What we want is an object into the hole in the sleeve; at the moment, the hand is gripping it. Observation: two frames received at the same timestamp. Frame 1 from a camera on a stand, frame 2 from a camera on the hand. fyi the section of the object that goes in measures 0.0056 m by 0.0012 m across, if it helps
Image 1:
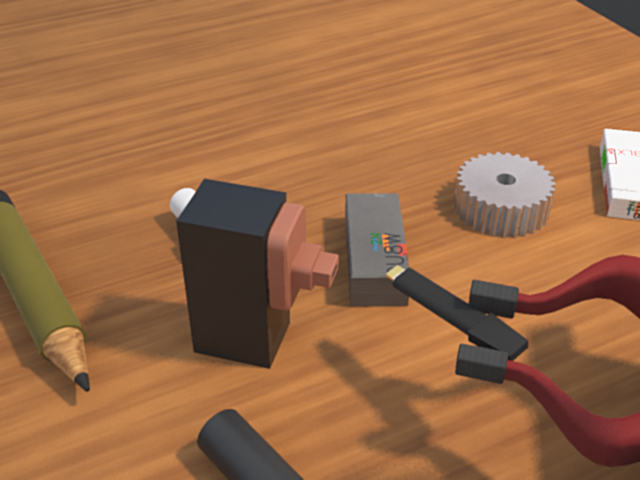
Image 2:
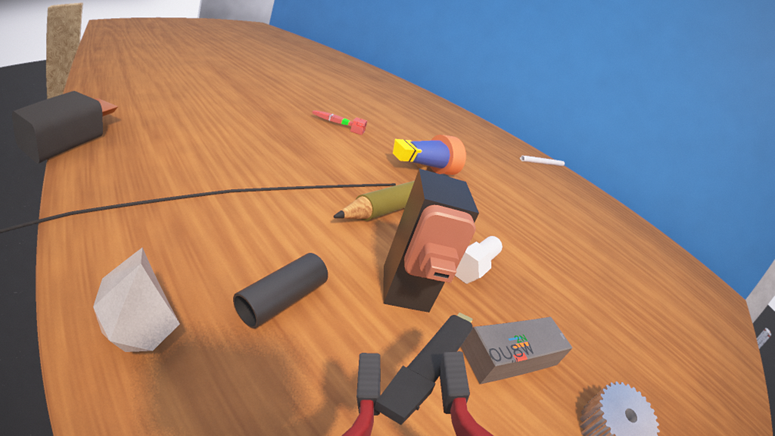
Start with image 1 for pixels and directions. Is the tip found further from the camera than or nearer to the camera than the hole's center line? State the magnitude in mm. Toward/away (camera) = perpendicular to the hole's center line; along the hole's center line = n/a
Further, 8.0 mm
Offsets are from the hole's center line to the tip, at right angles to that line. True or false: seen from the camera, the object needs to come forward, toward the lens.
True
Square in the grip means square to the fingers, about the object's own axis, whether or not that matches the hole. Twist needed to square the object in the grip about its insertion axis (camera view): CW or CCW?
CCW
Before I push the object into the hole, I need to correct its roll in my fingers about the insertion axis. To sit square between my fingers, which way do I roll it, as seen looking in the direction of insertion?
Counterclockwise
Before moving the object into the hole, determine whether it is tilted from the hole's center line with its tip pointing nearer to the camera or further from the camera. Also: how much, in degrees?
Further, 30 degrees
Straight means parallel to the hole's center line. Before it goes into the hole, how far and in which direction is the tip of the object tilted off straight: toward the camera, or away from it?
30° away from the camera
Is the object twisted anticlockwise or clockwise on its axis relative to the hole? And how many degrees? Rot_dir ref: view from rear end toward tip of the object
Anticlockwise, 7 degrees
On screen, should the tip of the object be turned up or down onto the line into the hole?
down
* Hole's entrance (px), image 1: (334, 271)
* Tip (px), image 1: (391, 270)
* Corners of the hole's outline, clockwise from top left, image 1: (336, 263), (336, 267), (332, 279), (332, 275)
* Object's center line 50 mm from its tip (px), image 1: (506, 344)
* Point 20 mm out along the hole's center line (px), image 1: (393, 282)
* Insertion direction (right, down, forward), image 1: [-0.96, -0.17, 0.21]
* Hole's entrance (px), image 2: (441, 275)
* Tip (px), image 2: (465, 316)
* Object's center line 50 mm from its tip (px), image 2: (398, 402)
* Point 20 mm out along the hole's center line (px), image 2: (448, 312)
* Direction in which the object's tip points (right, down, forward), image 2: [0.52, -0.23, 0.82]
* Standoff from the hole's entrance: 17.9 mm
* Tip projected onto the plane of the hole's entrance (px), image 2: (458, 284)
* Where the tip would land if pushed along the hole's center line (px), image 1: (340, 261)
